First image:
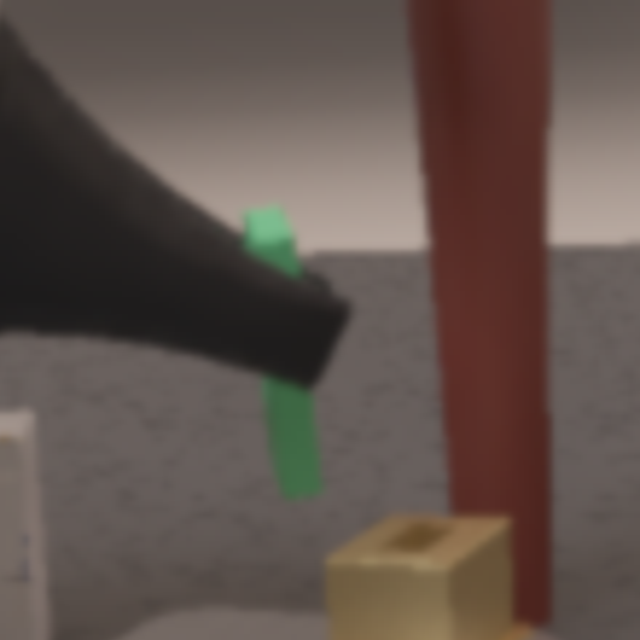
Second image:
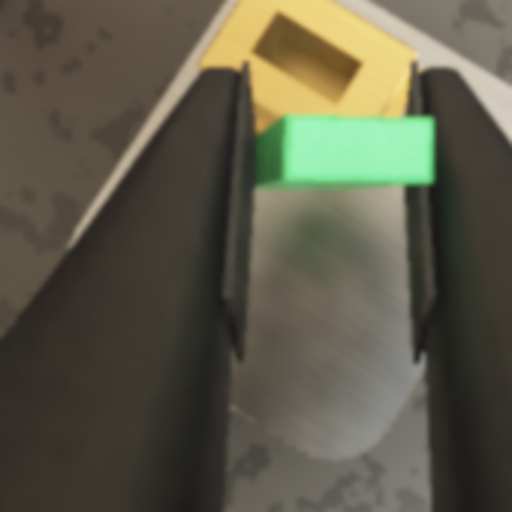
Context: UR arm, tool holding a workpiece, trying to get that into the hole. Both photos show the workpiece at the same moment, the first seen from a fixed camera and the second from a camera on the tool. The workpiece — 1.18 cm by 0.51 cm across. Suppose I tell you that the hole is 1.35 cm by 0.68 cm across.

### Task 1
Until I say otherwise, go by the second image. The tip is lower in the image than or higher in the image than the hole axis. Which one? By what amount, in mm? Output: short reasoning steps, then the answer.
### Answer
Tip at (292, 168), hole at (307, 57)
Gap along the axis ≈ 8.8 mm
Pushed straight in, it lands at (294, 176)
Its miss has a component of 118.6 px down in the image
Scale that way ≈ 7.62 px/mm
Offset = 118.6 / 7.62 = 15.6 mm
=> lower, 15.6 mm

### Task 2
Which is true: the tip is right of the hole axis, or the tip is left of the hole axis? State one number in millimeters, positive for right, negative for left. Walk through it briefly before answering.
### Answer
Tip at (292, 168), hole at (307, 57)
Gap along the axis ≈ 8.8 mm
Pushed straight in, it lands at (294, 176)
Its miss has a component of 11.8 px left
Scale that way ≈ 7.73 px/mm
Offset = 11.8 / 7.73 = 1.5 mm
=> -1.5

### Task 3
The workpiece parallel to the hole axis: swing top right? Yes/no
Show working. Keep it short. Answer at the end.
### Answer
Tip at (292, 168)
30 mm back along its center line: (344, 152)
If it were straight, that would be at (277, 125)
The difference has a component of 67.1 px right
At about 11.79 px/mm, that's 67.1 / 11.79 = 5.7 mm
Its top leans asin(5.7 / 30) = 11° that way, so its tip points left
=> no

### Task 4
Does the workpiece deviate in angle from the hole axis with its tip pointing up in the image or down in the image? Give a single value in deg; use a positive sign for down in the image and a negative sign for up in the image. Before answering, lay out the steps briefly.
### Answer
Tip at (292, 168)
30 mm back along its center line: (344, 152)
If it were straight, that would be at (277, 125)
The difference has a component of 26.0 px down in the image
At about 11.67 px/mm, that's 26.0 / 11.67 = 2.2 mm
Its top leans asin(2.2 / 30) = 4° that way, so its tip points up in the image
=> -4

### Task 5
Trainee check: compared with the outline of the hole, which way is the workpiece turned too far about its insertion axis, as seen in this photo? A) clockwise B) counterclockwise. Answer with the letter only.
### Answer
B

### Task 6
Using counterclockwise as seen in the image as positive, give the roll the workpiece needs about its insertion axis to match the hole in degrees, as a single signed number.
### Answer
-32
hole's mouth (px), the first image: (418, 538)
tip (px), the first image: (296, 480)
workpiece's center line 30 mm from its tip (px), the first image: (273, 267)
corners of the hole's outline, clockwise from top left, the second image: (277, 9), (364, 62), (337, 106), (249, 52)
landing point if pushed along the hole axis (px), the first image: (300, 546)

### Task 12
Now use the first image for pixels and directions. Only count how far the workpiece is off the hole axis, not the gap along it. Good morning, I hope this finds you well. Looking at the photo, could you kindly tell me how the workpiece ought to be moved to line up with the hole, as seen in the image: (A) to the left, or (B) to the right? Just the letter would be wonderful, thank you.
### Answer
B

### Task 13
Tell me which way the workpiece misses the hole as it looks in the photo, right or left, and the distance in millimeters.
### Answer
Left, 15.6 millimeters
